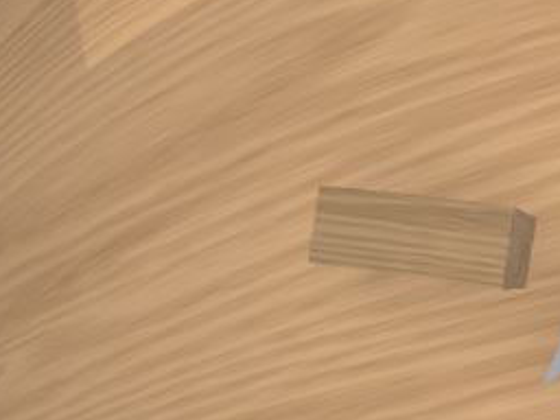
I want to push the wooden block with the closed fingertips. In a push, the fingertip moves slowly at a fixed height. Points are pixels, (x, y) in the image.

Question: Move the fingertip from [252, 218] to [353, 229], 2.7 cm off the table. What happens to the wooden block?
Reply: It slides along with almost no turn.
